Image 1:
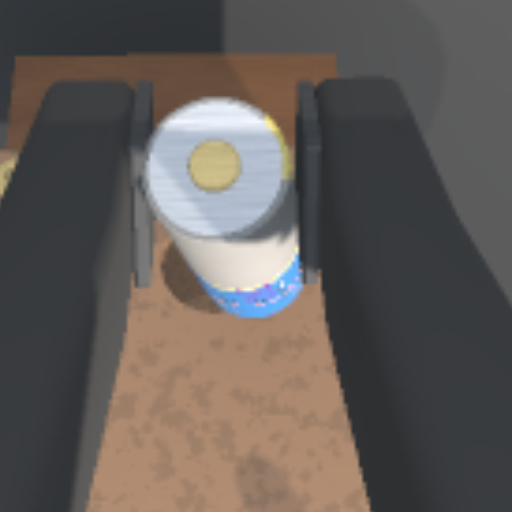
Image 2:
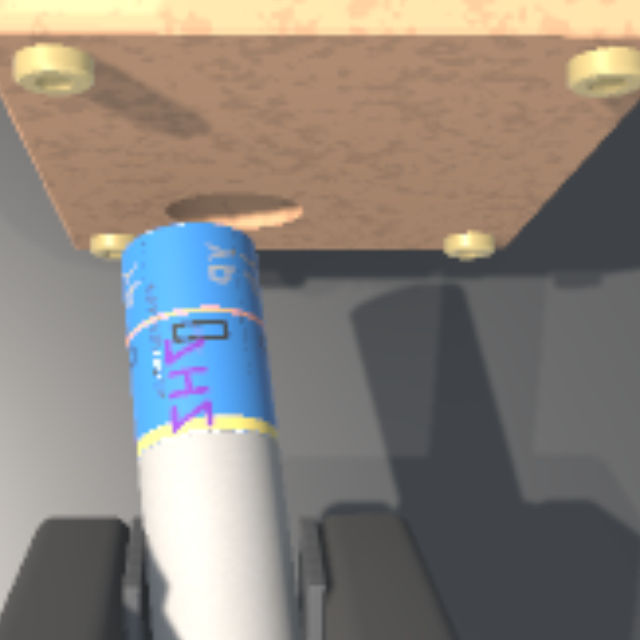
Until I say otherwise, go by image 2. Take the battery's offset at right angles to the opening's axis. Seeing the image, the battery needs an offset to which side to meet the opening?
The right
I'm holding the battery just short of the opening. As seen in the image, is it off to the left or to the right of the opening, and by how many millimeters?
To the left, 5 mm
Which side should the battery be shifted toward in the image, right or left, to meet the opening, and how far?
Right, 5 mm
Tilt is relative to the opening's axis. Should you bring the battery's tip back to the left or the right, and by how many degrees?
The right, 5.1°
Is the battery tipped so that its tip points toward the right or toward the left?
Its tip points toward the left.
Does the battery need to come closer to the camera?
No.
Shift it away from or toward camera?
Away
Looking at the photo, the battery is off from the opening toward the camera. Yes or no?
Yes
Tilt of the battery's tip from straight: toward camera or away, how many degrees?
Away, 15.3°
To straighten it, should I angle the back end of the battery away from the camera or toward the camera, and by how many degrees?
Away from the camera, 15.3 degrees
